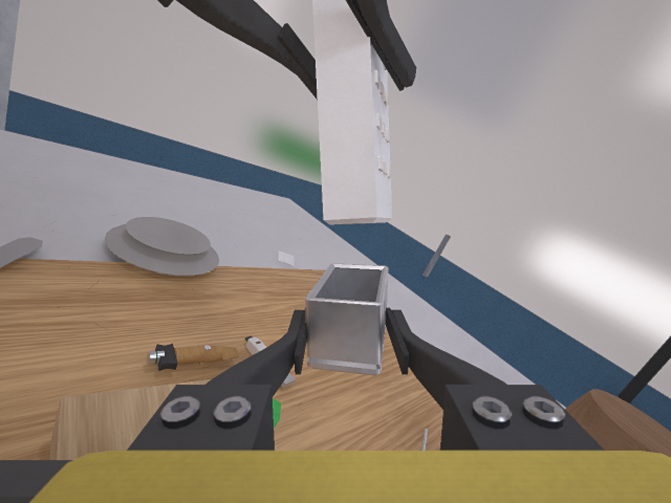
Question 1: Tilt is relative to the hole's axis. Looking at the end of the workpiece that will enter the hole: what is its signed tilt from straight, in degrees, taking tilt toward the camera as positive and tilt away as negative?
10°
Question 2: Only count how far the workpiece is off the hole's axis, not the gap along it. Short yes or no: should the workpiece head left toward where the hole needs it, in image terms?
Yes
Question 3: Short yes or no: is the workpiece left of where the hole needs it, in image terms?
No
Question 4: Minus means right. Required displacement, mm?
3.0 mm
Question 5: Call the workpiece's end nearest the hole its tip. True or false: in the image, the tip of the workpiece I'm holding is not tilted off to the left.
True
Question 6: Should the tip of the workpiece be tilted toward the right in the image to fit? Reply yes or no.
no
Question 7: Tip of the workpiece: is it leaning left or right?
Right.
